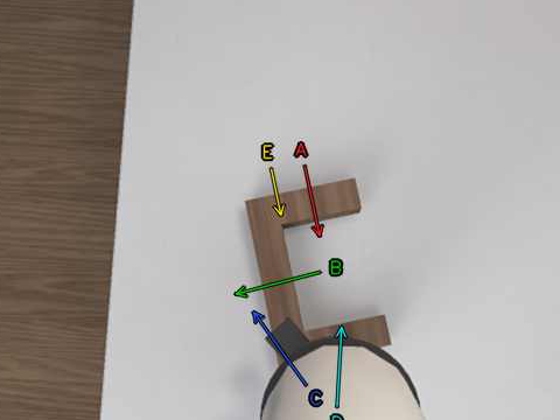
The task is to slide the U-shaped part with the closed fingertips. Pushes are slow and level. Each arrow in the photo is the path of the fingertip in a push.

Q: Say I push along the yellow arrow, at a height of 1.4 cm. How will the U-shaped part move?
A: It slides along with almost no turn.
